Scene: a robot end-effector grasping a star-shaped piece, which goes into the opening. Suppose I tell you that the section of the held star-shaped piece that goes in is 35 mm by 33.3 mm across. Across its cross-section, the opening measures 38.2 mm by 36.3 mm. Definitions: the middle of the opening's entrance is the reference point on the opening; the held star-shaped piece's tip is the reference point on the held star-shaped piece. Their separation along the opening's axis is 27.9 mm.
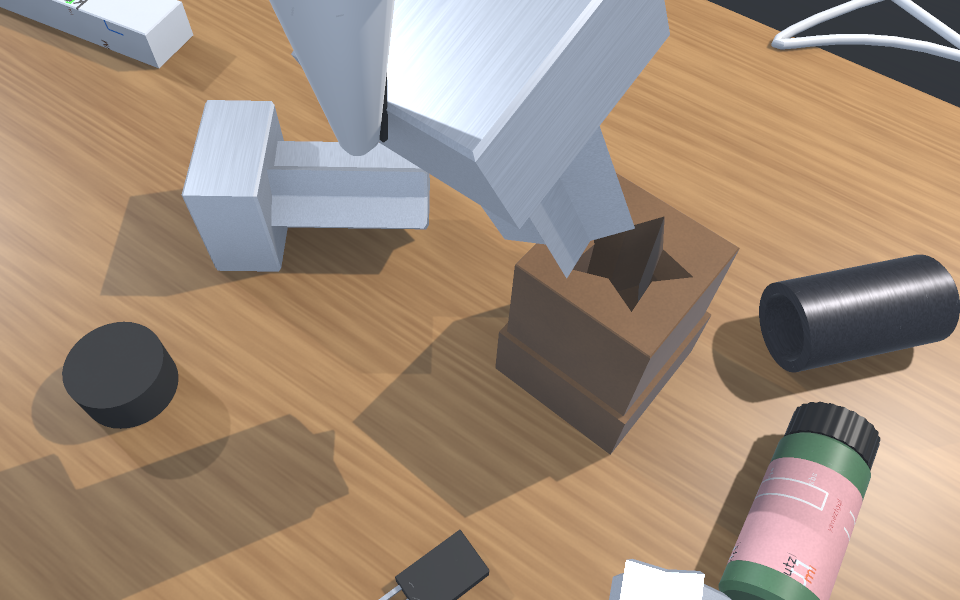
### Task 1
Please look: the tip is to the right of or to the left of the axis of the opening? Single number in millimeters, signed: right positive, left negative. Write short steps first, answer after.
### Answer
Tip at [569, 216], opening at [629, 255]
Gap along the axis ≈ 27.9 mm
Pushed straight in, it lands at [557, 274]
Its miss has a component of 63.8 px left
Scale that way ≈ 3.35 px/mm
Offset = 63.8 / 3.35 = 19.0 mm
Answer: -19.0
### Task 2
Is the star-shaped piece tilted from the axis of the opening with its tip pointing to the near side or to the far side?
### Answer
Far side
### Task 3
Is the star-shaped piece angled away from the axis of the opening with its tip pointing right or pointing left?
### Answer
Right
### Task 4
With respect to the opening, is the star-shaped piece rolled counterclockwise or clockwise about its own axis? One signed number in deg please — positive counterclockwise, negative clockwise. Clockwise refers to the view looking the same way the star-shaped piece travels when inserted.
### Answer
-2
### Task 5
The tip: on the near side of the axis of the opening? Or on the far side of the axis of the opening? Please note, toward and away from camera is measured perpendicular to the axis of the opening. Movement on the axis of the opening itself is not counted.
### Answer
Near side
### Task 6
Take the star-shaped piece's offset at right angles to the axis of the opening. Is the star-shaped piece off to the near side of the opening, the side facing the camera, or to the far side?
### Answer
near
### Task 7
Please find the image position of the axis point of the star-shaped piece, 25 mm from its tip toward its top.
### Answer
[546, 170]
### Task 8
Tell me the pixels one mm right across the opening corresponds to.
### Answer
3.3
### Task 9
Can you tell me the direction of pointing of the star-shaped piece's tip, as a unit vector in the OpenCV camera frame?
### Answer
[0.33, 0.35, 0.88]
